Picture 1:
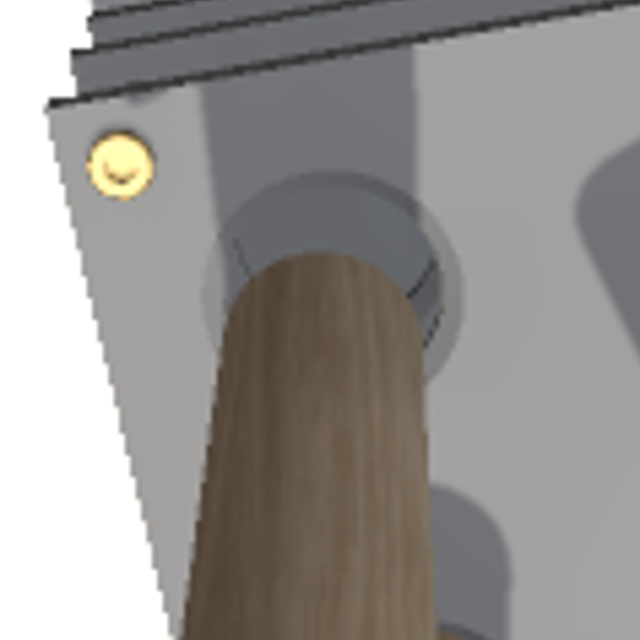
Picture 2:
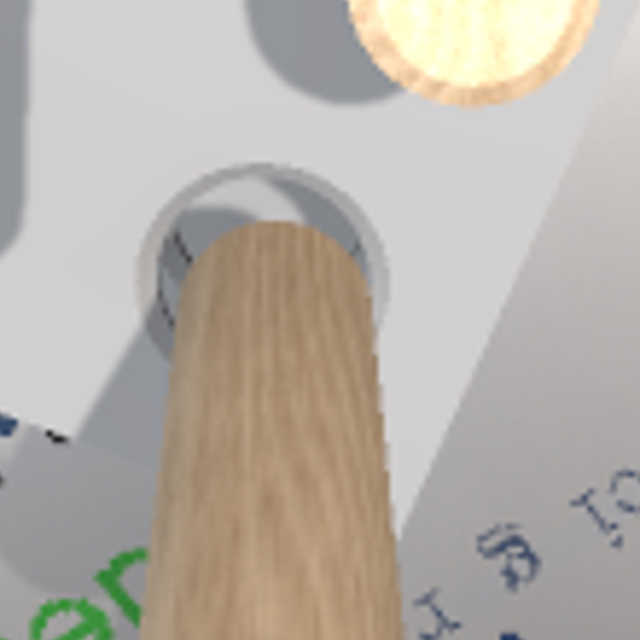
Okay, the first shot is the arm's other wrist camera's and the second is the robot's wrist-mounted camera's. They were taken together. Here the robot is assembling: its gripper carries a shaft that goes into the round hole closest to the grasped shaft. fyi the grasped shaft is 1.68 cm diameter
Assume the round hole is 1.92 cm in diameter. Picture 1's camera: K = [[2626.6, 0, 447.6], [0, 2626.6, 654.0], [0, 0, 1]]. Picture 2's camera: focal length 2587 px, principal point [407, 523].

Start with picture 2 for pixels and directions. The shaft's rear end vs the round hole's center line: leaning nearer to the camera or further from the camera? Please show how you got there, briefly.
Tip at [275, 307]
50 mm back along its center line: [273, 536]
If it were straight, that would be at [258, 561]
The difference has a component of 25.4 px nearer to the camera
At about 12.93 px/mm, that's 25.4 / 12.93 = 2.0 mm
Its rear end leans asin(2.0 / 50) = 2° that way, so its tip points further from the camera
So: nearer
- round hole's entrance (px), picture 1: [333, 299]
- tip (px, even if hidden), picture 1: [323, 339]
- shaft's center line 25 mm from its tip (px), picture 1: [317, 458]
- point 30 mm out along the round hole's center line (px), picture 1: [326, 420]
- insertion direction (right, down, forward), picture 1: [-0.02, -0.43, 0.90]
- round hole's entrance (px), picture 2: [262, 285]
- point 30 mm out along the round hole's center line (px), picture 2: [252, 417]
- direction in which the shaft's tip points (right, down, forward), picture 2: [-0.04, -0.40, 0.92]
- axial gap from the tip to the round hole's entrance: 7.0 mm
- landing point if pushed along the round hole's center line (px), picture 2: [277, 279]
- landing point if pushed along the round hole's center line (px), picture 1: [324, 313]
